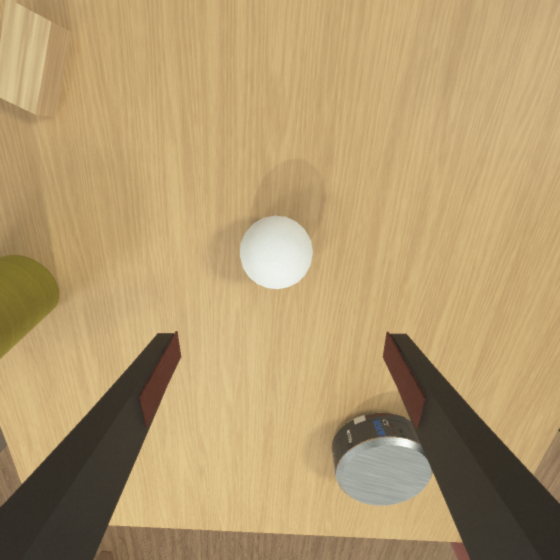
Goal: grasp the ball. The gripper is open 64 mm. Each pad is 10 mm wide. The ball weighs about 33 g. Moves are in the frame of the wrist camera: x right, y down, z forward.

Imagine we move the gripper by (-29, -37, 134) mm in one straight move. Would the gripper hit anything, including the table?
Yes
